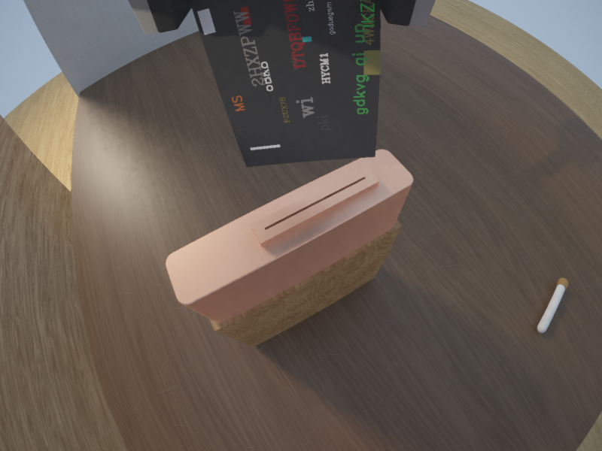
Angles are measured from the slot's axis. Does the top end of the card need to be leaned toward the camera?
Yes
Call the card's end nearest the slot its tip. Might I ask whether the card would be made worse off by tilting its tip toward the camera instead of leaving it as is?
Yes
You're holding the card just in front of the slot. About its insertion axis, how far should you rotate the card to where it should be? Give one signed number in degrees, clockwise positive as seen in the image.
-29.7°
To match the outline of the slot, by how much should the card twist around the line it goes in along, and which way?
Anticlockwise, 29.7°.
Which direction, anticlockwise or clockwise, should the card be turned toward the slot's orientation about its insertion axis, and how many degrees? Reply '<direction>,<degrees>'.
anticlockwise,29.7
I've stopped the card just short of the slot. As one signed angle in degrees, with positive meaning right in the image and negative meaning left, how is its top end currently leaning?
-3.7°
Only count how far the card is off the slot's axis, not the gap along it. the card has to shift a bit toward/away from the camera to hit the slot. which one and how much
toward, 6.7 mm
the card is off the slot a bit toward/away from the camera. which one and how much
away, 6.7 mm
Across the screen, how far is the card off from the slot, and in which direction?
2.7 mm to the left
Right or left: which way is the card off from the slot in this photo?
It's off to the left.
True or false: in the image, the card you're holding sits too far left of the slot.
True
